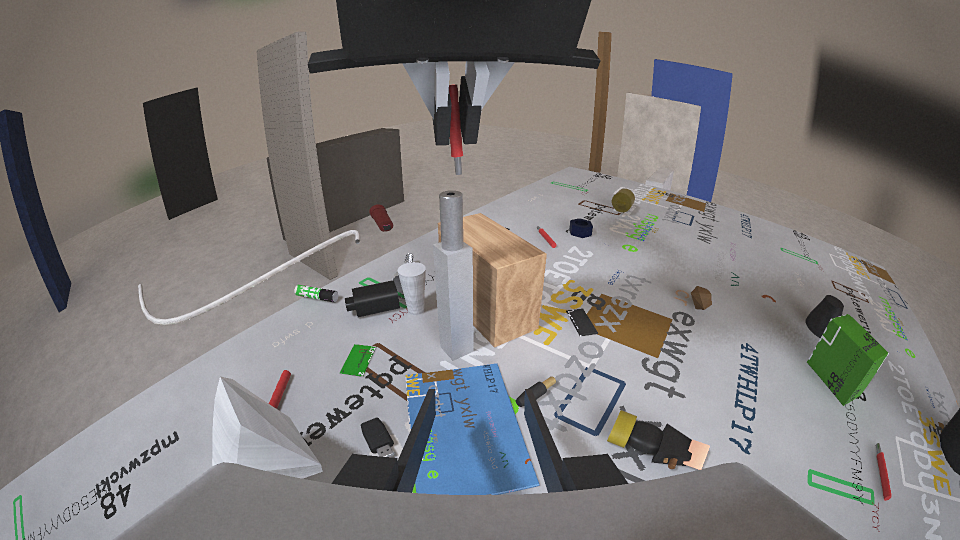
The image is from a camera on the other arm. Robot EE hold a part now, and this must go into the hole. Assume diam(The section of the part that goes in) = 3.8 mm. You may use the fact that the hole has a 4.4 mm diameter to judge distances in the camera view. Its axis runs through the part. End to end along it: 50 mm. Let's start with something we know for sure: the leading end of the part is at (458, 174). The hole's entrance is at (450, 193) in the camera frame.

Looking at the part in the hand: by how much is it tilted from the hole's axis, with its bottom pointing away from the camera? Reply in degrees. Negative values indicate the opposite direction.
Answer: 0.1

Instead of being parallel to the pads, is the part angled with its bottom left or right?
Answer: Right

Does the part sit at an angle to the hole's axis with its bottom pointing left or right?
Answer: Right

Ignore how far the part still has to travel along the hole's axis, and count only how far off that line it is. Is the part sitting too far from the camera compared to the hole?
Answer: Yes

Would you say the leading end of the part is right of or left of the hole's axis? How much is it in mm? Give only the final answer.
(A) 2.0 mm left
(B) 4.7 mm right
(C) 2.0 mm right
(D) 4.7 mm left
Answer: B

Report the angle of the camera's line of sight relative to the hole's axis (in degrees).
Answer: 71.4

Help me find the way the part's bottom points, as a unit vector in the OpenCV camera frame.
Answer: [0.06, 0.86, 0.51]

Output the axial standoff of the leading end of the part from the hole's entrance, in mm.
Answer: 10.5

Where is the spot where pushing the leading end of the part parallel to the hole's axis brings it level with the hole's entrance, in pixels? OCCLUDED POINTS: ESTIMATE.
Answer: (459, 191)
